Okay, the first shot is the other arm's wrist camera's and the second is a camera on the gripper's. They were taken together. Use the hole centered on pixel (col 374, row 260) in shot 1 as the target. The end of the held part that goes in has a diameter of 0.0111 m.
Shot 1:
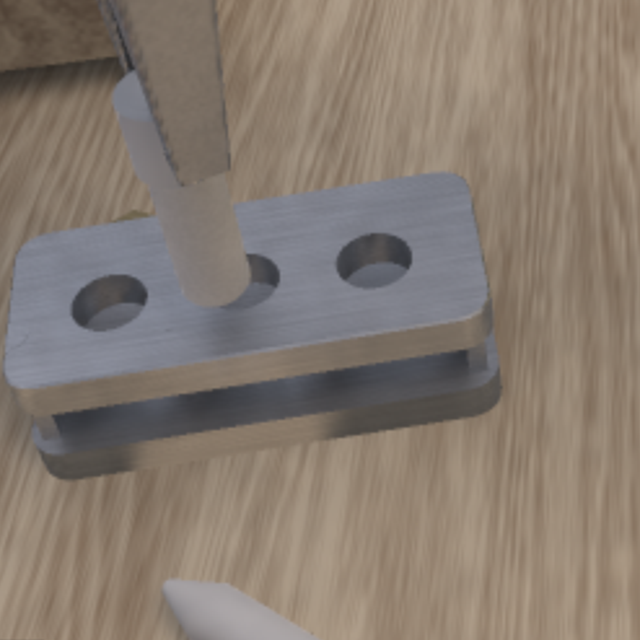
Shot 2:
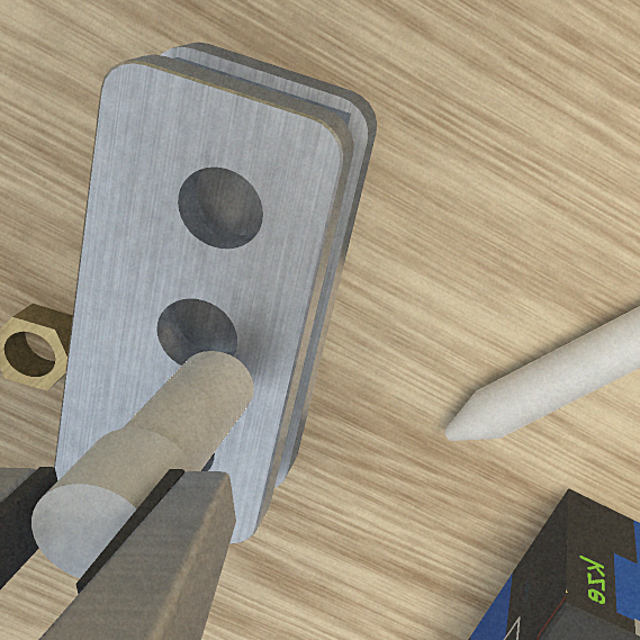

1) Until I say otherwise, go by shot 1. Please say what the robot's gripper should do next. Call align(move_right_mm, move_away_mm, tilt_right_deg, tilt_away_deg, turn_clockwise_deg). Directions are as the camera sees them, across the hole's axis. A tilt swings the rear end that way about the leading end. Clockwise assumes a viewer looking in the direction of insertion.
align(24.9, 3.5, 0, 0, 0)
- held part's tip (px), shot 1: (216, 283)
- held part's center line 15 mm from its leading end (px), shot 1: (196, 213)
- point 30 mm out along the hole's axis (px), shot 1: (346, 118)
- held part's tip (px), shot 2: (219, 381)
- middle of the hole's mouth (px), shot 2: (220, 208)
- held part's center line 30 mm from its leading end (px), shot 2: (127, 491)
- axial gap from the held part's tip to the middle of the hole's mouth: 6.7 mm
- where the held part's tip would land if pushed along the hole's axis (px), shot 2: (234, 362)
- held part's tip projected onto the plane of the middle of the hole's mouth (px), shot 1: (225, 312)
